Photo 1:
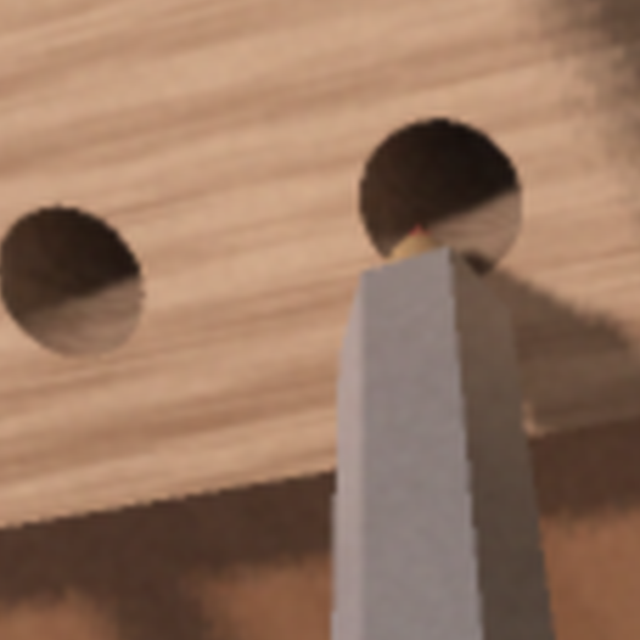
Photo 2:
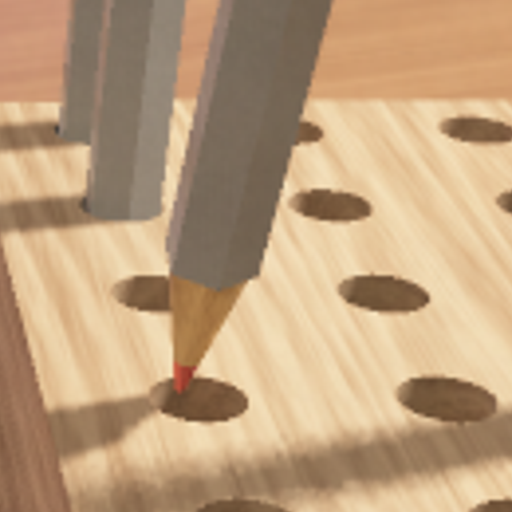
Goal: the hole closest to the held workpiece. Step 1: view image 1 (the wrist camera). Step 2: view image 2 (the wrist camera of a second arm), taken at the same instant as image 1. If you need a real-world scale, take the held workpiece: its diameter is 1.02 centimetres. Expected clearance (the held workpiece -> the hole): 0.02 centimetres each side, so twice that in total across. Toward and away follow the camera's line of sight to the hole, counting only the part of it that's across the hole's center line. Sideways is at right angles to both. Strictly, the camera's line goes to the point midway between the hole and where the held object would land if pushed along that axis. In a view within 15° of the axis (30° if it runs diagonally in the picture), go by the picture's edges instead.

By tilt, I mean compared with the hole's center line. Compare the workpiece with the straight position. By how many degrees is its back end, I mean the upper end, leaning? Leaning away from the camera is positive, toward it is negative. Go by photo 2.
-13°
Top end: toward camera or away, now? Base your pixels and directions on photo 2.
toward
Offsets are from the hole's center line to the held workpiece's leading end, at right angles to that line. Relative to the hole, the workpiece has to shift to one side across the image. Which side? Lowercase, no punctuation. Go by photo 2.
right
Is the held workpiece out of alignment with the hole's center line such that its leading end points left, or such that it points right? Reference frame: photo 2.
Left
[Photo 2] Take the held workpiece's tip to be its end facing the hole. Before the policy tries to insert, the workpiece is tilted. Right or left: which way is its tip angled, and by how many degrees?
Left, 5 degrees
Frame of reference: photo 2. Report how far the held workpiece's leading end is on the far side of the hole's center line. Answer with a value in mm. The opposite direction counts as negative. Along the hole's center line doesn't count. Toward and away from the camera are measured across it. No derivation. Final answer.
1.4
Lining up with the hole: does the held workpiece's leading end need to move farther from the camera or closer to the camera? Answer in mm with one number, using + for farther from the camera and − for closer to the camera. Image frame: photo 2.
-1.4
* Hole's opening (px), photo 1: [440, 203]
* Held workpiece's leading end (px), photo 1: [418, 236]
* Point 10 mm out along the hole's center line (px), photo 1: [407, 270]
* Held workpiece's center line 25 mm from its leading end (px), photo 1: [426, 382]
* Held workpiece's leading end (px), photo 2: [179, 388]
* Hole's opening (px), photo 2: [198, 399]
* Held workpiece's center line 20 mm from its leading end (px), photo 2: [217, 236]
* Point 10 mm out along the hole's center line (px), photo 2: [210, 313]
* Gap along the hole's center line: 0.3 mm
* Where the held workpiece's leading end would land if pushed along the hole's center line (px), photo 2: [179, 390]
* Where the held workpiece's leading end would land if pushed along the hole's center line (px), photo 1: [419, 234]
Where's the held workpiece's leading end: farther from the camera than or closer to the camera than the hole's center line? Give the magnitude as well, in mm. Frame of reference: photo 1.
2.5 mm farther
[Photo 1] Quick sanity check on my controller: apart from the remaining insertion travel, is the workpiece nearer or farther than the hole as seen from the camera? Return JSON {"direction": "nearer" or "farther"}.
{"direction": "farther"}
